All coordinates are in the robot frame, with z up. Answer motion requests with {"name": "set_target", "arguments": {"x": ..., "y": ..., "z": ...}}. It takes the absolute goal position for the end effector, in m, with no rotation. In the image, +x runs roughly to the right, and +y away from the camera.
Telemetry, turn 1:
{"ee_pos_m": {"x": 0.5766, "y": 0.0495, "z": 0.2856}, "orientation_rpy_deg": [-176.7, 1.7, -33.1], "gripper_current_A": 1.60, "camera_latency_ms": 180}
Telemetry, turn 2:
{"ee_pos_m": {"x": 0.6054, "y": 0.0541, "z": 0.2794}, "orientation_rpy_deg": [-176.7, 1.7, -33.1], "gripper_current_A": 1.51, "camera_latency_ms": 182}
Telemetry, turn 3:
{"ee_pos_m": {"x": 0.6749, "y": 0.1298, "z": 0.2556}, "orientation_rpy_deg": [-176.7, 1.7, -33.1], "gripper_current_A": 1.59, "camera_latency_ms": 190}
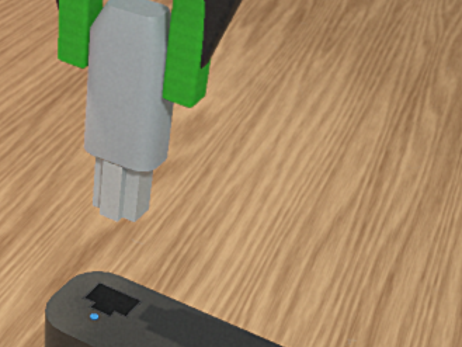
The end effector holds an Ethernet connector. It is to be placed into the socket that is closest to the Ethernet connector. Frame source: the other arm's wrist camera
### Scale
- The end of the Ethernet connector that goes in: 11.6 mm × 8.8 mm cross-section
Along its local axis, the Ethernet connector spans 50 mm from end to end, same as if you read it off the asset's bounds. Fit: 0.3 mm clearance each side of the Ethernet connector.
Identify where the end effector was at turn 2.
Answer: {"x": 0.6054, "y": 0.0541, "z": 0.2794}

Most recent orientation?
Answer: [-176.7, 1.7, -33.1]
